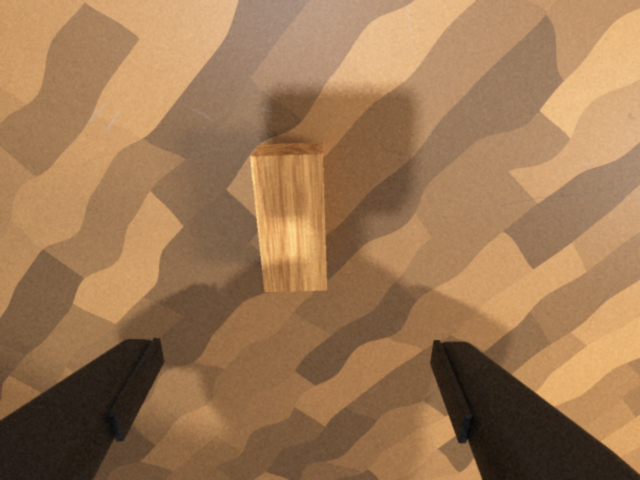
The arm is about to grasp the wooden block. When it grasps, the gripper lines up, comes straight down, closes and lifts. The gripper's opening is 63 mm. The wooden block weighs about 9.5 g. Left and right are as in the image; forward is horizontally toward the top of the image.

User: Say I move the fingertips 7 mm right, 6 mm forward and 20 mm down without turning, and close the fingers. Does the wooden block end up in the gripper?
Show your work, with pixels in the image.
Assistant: Open fingertips: (211, 282) and (441, 283)
Their height above the table: 34 mm
Way in: clear.
Between the pads: nothing. They close 17 mm short of it.
Answer: No

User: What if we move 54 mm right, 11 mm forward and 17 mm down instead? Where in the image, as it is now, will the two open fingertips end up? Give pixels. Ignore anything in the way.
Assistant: (384, 274) and (625, 276)

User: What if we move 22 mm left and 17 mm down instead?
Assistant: (106, 308) and (336, 310)

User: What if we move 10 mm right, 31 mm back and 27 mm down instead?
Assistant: (236, 372) and (429, 373)

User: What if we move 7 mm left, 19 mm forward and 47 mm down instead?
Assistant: (184, 206) and (380, 207)
